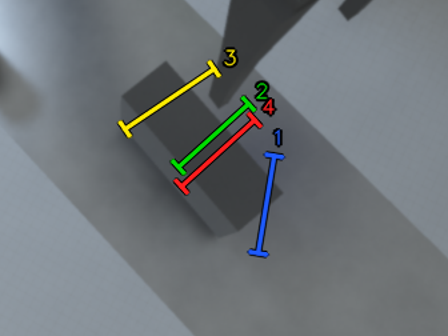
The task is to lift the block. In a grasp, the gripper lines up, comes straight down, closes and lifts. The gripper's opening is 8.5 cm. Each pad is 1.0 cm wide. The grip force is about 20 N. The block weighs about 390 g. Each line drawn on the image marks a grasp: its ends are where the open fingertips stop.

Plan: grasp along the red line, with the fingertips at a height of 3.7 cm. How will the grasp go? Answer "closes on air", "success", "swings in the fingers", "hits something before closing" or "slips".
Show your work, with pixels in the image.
Open fingertips: [181, 186] and [254, 120]
Way in: clear.
The fingers overlap it by 3.1 cm from their tips.
Width at the pads: 4.6 cm
Once gripped, the pads press on it head-on.
Weight: about 390 g
Center of mass: [194, 154], 1.3 cm horizontally from the middle of where it's gripped
The pads can hold that.
Answer: success
